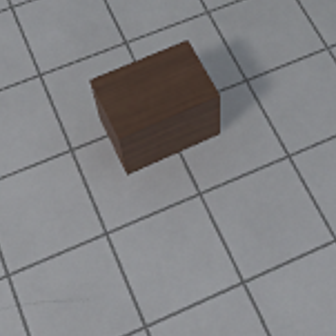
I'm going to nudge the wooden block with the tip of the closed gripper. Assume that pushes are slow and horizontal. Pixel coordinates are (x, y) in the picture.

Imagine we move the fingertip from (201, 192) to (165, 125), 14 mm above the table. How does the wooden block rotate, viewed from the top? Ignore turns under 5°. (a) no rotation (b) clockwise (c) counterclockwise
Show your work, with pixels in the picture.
In the picture, it goes mostly up.
The center of mass is at (157, 108).
The push's line passes through the center of mass.
Pushing up, through the center of mass, slides it with almost no turn.
Answer: a
